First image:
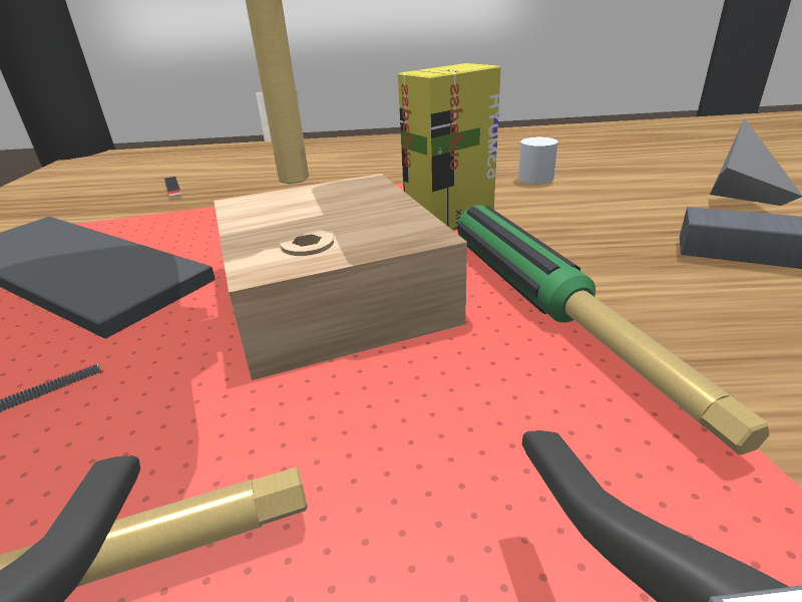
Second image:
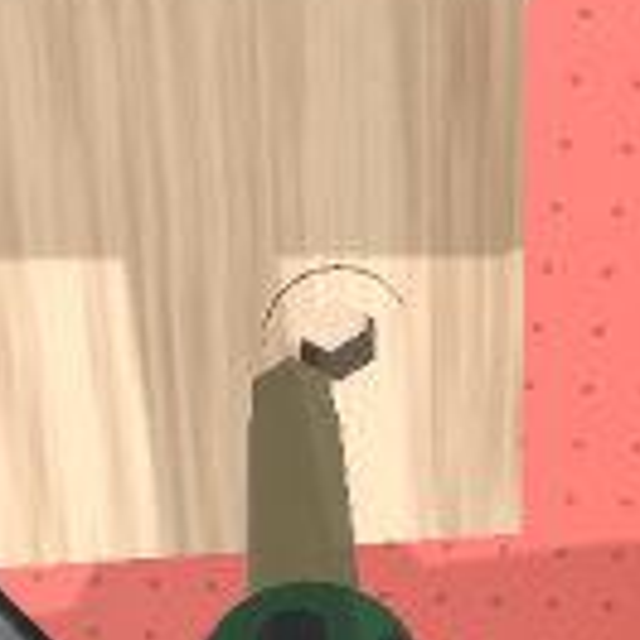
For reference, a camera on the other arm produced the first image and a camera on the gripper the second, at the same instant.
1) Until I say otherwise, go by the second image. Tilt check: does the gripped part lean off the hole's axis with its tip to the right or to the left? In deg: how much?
3° right
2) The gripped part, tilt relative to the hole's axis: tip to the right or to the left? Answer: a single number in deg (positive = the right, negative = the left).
3
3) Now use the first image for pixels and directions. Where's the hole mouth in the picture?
(306, 240)
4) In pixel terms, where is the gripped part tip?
(294, 180)
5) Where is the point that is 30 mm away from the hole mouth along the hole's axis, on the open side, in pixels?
(292, 148)
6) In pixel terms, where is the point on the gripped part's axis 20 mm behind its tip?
(283, 115)
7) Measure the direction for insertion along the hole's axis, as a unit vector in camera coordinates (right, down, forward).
[0.05, 0.86, 0.51]
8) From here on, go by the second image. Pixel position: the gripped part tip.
(292, 396)
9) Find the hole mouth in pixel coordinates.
(337, 341)
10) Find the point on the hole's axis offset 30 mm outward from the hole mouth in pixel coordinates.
(363, 430)
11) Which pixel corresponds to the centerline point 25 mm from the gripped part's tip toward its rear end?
(297, 482)
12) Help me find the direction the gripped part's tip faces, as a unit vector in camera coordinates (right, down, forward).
[-0.01, -0.46, 0.89]
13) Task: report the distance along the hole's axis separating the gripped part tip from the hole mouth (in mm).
18.3
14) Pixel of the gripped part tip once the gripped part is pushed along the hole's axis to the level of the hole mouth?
(281, 344)
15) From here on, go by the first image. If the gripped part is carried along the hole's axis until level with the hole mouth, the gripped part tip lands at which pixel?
(302, 233)
